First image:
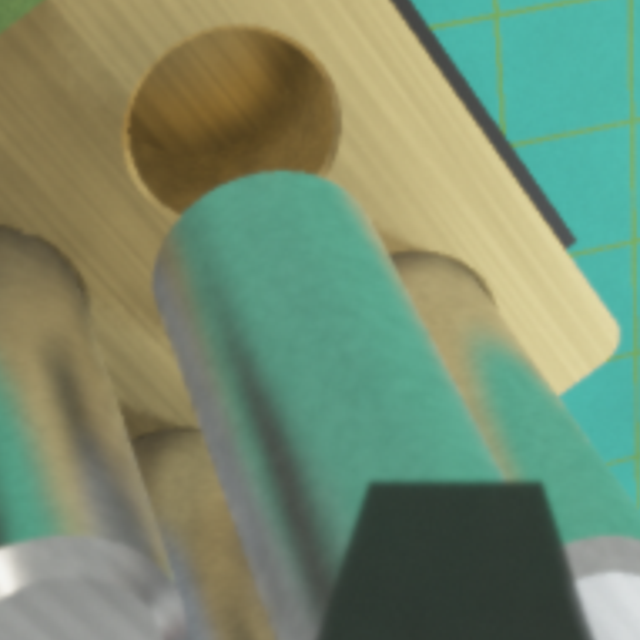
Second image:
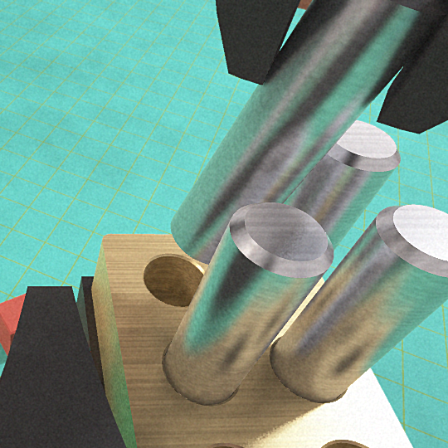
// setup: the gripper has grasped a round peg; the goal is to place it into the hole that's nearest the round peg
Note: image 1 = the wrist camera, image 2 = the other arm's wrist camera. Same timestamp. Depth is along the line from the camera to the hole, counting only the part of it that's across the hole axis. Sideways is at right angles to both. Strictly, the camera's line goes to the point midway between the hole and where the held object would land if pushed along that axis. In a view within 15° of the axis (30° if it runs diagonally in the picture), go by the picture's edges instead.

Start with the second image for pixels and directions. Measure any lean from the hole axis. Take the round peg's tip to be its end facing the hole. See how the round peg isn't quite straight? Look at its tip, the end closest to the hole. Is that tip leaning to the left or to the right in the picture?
Left

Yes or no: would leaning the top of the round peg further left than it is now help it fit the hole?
yes

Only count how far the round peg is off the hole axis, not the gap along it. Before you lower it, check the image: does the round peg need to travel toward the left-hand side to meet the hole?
Yes

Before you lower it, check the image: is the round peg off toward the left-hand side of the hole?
No

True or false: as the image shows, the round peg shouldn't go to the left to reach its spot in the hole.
False

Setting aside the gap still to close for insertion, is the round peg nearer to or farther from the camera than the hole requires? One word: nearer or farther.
nearer

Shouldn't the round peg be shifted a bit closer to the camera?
No
